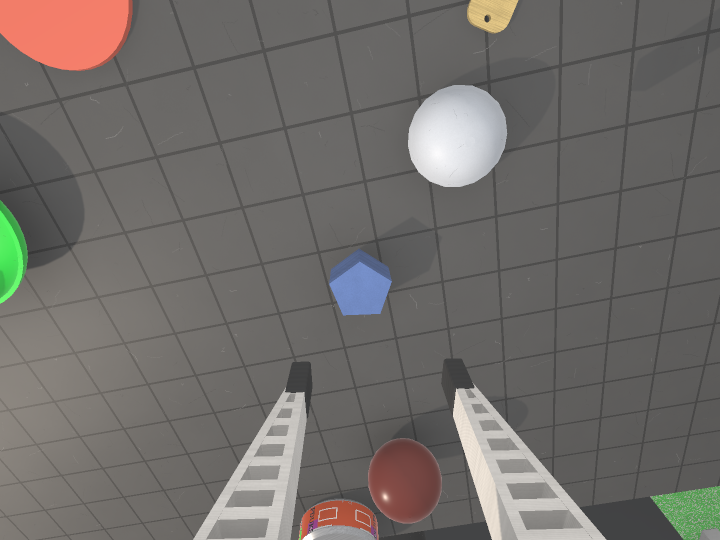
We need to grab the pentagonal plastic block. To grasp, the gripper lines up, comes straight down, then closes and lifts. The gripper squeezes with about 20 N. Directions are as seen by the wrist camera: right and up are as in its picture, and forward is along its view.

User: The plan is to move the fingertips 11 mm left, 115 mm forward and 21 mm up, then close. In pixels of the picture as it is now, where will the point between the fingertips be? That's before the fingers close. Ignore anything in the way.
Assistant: [355, 304]

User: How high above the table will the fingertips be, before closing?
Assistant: 9 mm

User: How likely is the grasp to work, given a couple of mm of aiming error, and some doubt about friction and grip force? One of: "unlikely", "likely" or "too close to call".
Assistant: likely

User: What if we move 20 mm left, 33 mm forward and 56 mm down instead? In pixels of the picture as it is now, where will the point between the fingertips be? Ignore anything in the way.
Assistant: [338, 456]

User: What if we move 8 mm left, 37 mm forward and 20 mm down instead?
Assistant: [358, 390]

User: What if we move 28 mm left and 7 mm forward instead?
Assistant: [317, 369]

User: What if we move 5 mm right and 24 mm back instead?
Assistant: [392, 390]

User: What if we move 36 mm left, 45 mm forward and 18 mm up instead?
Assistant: [312, 319]

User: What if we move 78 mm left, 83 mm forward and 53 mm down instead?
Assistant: [258, 415]

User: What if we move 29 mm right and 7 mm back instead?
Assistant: [443, 377]

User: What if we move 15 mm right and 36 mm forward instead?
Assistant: [400, 354]
